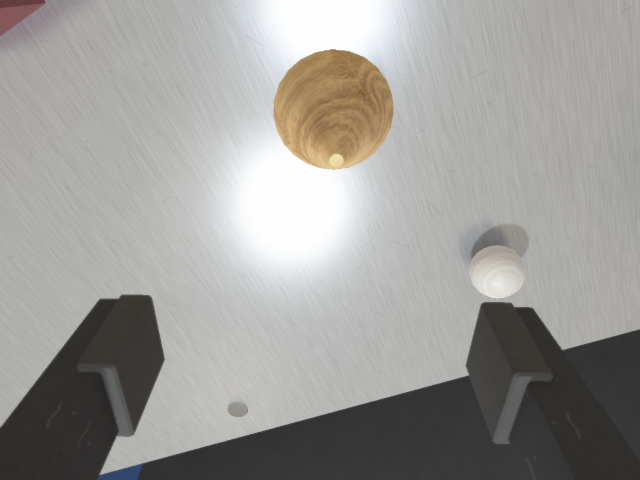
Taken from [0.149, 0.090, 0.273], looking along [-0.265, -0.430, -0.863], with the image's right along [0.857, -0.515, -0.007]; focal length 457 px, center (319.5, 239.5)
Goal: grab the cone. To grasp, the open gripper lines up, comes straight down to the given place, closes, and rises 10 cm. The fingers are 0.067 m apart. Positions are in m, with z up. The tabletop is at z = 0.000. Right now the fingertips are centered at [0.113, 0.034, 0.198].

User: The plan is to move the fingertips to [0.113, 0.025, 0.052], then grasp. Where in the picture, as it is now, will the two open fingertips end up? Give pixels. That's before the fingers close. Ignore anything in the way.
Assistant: [261, 144] and [396, 147]

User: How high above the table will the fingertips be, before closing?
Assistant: 0.052 m

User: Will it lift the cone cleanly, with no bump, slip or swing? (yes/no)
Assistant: yes

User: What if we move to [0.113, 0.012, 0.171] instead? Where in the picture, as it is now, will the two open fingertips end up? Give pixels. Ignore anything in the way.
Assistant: [240, 317] and [474, 321]

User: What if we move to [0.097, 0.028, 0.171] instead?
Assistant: [159, 298] and [398, 303]

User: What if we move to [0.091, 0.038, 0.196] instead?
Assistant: [74, 349] and [368, 355]

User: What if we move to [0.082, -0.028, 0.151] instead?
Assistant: [244, 384] and [420, 388]
